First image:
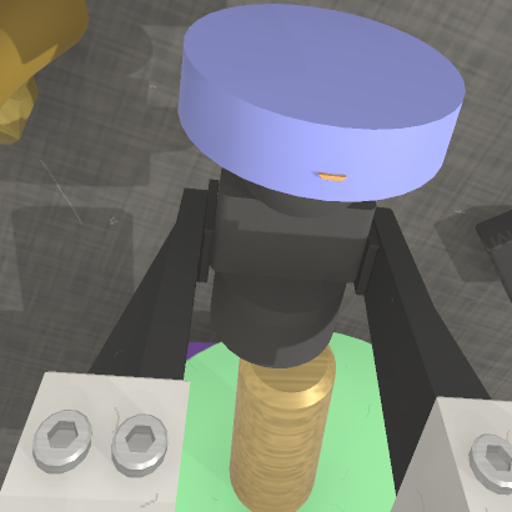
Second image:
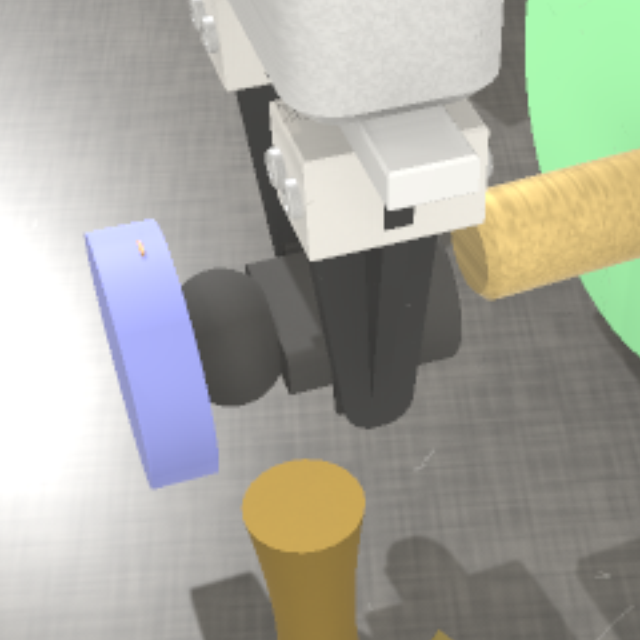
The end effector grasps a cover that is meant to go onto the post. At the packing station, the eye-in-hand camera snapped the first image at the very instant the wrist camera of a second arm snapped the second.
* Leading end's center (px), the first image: (272, 312)
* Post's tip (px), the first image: (288, 355)
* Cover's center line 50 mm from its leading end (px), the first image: (314, 106)
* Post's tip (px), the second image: (468, 250)
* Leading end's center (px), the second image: (436, 288)
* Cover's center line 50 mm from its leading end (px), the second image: (175, 349)
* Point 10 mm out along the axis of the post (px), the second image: (420, 263)
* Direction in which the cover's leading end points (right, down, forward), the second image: [0.94, -0.25, 0.24]
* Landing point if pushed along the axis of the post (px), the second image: (477, 277)
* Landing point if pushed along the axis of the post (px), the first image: (269, 340)

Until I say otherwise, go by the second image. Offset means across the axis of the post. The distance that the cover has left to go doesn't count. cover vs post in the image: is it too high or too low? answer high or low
low

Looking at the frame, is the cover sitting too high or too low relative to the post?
Too low

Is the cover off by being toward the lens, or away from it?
Toward the lens, 0.7 mm.

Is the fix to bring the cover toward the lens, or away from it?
Away from the lens, 0.7 mm.

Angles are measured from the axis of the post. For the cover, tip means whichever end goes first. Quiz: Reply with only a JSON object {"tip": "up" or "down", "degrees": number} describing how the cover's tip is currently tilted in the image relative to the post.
{"tip": "down", "degrees": 2.5}

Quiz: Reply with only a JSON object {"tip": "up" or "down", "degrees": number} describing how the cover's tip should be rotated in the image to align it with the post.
{"tip": "up", "degrees": 2.5}

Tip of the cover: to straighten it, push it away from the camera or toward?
Away

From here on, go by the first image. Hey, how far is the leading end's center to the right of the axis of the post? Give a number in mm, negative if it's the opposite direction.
-4.6

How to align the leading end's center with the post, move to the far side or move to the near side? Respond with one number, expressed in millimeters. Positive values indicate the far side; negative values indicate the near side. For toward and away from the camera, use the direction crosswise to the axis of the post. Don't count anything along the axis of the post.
-2.9
